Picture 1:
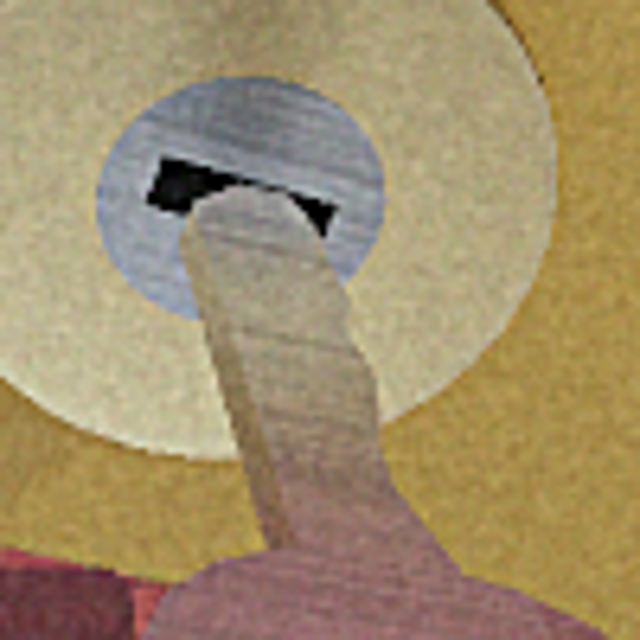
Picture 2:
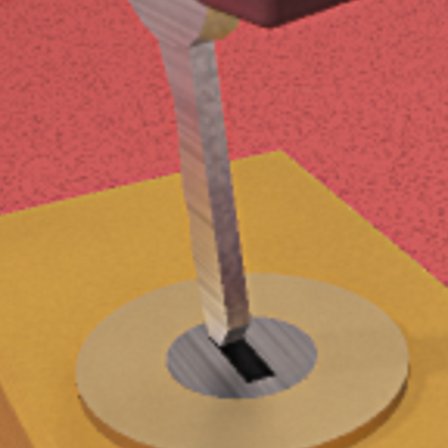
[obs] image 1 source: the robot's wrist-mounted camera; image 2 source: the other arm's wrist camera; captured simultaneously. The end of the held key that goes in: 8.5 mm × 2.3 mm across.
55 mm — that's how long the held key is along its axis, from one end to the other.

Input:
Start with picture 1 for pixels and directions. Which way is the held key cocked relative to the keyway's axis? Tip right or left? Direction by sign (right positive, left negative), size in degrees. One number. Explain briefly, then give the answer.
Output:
Tip at [257, 208]
30 mm back along its center line: [388, 600]
If it were straight, that would be at [312, 612]
The difference has a component of 76.2 px right
At about 24.58 px/mm, that's 76.2 / 24.58 = 3.1 mm
Its back end leans asin(3.1 / 30) = 6° that way, so its tip points left
So: -6
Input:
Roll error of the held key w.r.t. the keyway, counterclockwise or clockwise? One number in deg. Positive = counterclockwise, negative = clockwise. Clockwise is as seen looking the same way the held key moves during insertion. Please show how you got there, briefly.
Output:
Across its tip, its midline runs from [232, 202] to [281, 214]
Matched to the keyway, that would run from [232, 202] to [280, 214]
So it's rolled about 0°
So: 0
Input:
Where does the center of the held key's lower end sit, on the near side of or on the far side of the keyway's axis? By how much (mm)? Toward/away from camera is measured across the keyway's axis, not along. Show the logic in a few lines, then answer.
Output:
Picture 1: tip at [257, 208], keyway at [241, 204]
Picture 2: tip at [225, 336], keyway at [241, 355]
Let g be the gap along the axis, d the offset away from picture 1's camera, and s the offset to the right in picture 1
s ≈ 0.7 mm
In picture 1 it looks 0.3 mm out along the axis: 0.54 g + 0.84 d = 0.3
In picture 2 it looks 1.9 mm out along the axis: 0.83 g + 0.42 d + 0.36 s = 1.9
Solving: g = 2.7 mm, d = -1.4 mm
So: Near side, 1.4 mm
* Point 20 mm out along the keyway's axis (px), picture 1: [273, 450]
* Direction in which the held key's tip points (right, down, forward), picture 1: [-0.21, -0.66, 0.72]
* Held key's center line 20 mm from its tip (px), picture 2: [196, 139]
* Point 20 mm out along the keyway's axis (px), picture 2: [232, 166]
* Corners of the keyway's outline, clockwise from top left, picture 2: [208, 337], [236, 329], [276, 375], [247, 384]
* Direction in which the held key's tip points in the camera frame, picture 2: [0.09, 0.87, 0.48]
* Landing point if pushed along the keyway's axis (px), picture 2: [226, 359]
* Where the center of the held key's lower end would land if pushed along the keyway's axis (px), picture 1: [253, 179]
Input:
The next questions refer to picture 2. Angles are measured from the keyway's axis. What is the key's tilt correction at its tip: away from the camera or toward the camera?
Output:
The tip needs 4° away from the camera.
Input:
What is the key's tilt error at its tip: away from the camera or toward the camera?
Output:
The tip is off by 4° toward the camera.
